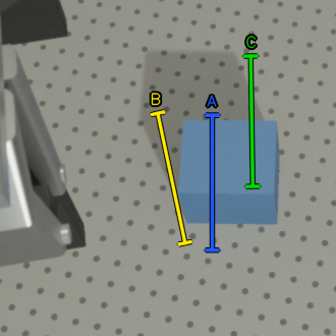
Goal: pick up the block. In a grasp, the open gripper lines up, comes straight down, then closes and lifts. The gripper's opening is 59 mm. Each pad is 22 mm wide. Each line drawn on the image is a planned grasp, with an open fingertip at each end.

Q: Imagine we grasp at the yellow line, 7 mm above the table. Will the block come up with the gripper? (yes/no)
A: no
